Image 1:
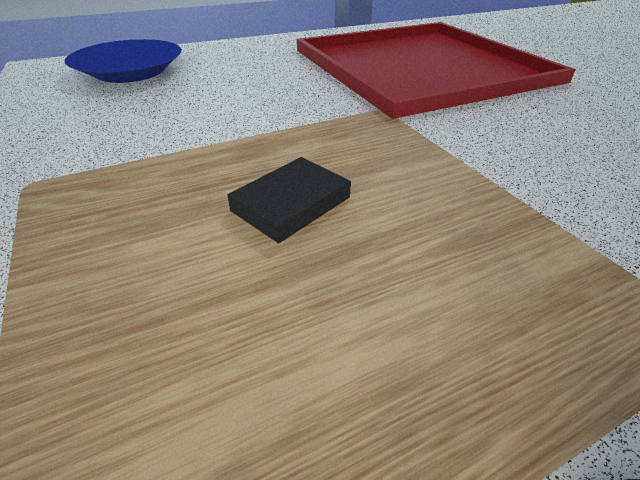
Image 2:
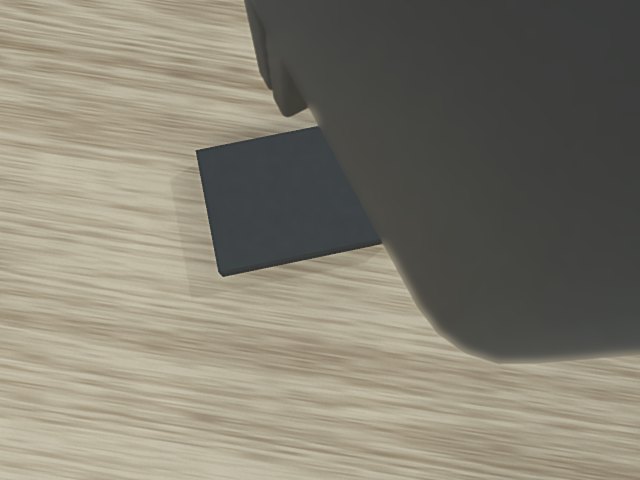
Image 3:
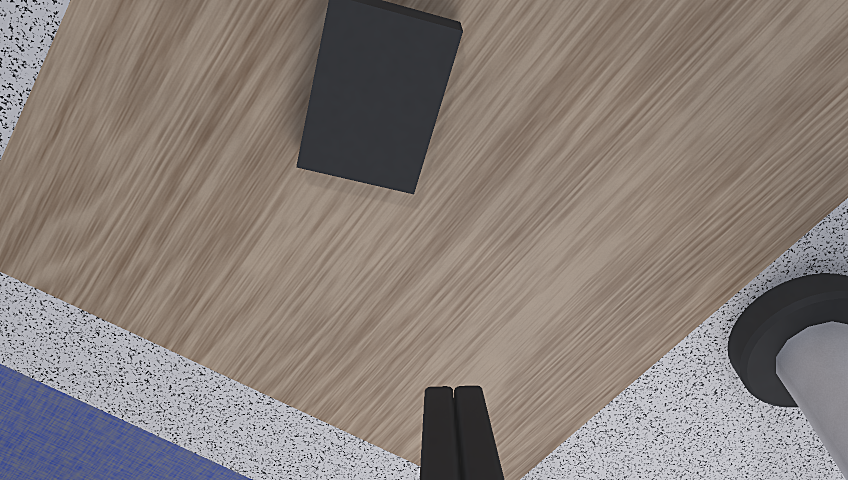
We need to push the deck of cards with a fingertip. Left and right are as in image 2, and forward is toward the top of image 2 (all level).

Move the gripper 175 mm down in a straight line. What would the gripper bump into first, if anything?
Nothing
